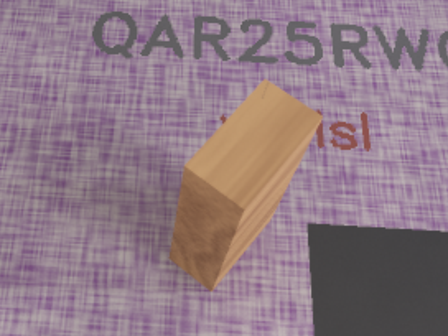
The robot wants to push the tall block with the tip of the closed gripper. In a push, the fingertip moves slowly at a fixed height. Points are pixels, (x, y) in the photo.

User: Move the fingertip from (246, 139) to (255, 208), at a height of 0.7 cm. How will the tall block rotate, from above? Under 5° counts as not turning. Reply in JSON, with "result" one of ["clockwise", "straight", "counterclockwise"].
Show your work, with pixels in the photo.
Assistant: In the photo, it goes mostly down.
The center of mass is at (235, 197). Projected to the push's height, it's at (223, 230).
The push's line passes right of the center of mass.
Pushing down, right of the center of mass, turns it clockwise.
Answer: {"result": "clockwise"}
